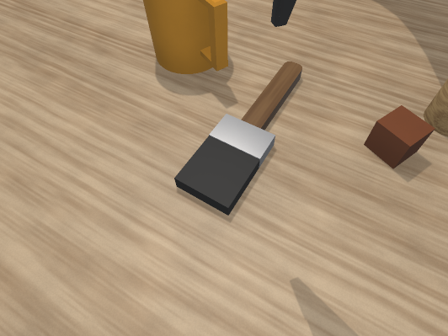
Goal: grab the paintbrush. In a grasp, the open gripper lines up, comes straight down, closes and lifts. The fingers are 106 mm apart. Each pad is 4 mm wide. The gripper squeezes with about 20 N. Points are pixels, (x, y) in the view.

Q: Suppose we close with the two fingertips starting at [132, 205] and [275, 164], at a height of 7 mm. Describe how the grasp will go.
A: It slips out as the fingers close.
